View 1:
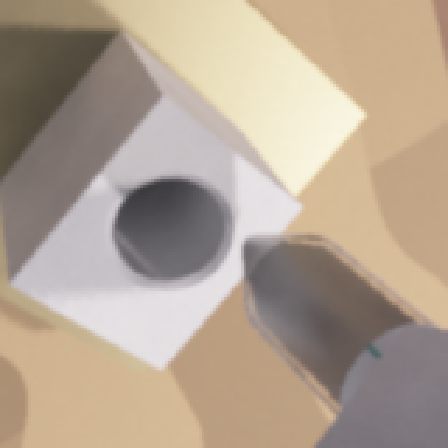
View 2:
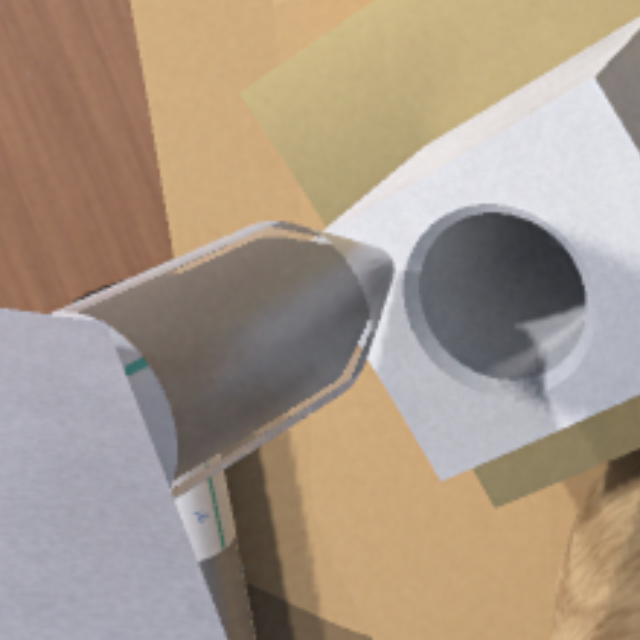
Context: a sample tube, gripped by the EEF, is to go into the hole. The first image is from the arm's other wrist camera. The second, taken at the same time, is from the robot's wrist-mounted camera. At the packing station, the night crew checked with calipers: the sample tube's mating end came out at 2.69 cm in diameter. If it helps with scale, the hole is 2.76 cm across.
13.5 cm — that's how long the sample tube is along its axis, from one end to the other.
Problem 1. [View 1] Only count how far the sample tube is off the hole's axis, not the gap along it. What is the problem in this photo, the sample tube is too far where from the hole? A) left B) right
B

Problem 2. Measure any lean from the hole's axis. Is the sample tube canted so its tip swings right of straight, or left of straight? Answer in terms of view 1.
Left

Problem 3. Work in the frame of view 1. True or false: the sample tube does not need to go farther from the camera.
True

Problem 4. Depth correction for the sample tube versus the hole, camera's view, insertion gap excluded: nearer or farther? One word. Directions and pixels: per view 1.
nearer

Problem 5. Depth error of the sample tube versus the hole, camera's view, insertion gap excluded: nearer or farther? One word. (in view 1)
farther

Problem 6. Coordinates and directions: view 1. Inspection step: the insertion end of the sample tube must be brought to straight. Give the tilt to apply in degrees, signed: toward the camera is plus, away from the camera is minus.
-4°
